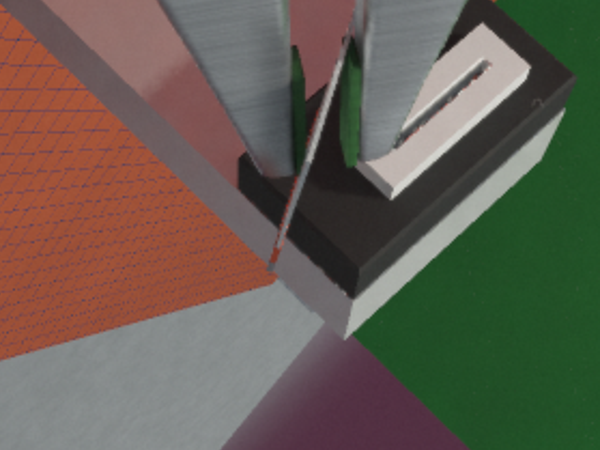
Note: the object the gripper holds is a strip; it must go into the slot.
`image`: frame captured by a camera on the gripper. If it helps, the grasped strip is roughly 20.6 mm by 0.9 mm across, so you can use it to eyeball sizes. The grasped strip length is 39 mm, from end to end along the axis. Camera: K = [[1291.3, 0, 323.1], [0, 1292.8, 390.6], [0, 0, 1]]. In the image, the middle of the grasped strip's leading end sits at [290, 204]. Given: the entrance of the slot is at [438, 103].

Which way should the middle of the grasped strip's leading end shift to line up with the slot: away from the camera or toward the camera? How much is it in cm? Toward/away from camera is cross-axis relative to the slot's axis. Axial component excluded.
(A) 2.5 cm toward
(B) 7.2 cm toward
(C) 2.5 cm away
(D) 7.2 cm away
C
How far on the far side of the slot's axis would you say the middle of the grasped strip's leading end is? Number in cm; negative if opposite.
-2.5
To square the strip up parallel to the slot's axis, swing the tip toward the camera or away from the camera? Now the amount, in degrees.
3° toward
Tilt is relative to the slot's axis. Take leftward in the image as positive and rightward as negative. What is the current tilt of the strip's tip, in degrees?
6°
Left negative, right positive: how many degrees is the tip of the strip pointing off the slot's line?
-6°
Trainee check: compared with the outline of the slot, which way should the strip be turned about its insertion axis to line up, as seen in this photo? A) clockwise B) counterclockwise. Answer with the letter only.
A
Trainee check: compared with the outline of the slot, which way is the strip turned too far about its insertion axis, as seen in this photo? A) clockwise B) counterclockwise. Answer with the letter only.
B
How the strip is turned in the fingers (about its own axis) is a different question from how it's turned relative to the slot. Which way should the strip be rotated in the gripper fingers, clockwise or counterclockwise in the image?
Counterclockwise
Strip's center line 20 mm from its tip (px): [310, 147]
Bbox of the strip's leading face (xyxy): [266, 138, 314, 272]
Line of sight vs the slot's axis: 31°
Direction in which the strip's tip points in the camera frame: [-0.15, 0.21, 0.97]
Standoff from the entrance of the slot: 0.8 cm
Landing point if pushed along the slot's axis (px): [288, 228]
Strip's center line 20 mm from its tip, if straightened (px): [297, 135]
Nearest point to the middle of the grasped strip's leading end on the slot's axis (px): [447, 75]
